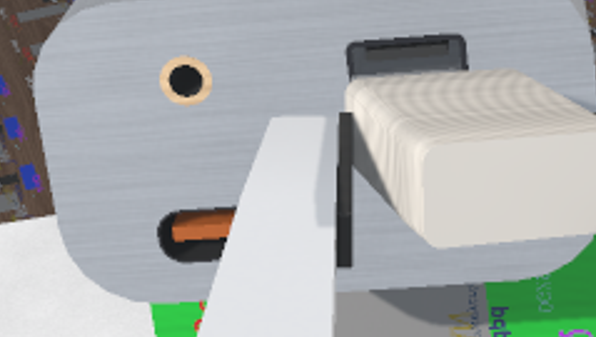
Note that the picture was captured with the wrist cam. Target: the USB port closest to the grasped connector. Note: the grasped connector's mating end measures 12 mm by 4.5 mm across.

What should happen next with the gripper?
Tilt the grasped connector's rear end 16° to the left and 14° away from the viewer, pivoting on its tip. Roll it 6° anticlockwise, as seen from its rear end. Then slide it straight in.
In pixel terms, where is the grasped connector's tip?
[403, 92]
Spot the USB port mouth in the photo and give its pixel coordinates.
[407, 63]
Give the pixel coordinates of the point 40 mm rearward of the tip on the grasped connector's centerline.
[527, 188]
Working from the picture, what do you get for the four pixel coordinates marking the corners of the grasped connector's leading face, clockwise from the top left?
[350, 75], [455, 68], [456, 108], [351, 116]
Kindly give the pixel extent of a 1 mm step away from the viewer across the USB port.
8.1
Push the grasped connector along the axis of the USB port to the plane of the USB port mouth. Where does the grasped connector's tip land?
[407, 62]
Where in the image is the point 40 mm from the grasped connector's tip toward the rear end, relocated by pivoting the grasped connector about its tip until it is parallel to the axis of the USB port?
[382, 284]
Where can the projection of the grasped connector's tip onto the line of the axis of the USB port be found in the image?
[403, 92]
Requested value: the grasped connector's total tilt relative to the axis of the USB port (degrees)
21°
